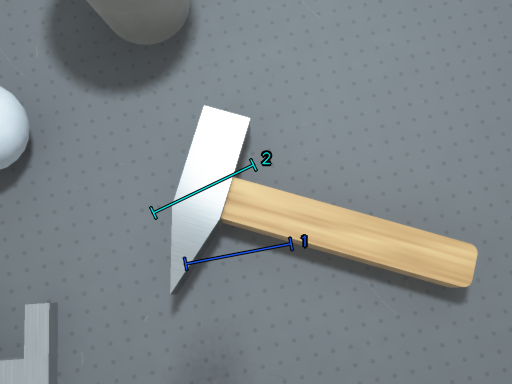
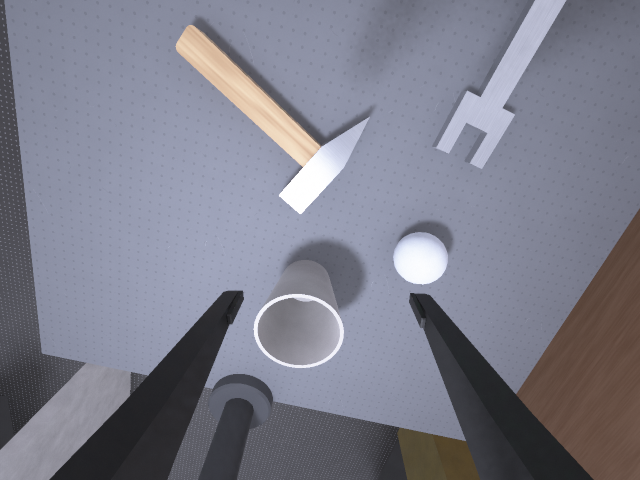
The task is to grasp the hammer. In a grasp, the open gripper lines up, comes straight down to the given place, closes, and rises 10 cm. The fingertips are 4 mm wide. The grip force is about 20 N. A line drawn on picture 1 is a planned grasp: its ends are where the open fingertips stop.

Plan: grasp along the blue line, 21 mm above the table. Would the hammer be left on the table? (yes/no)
yes
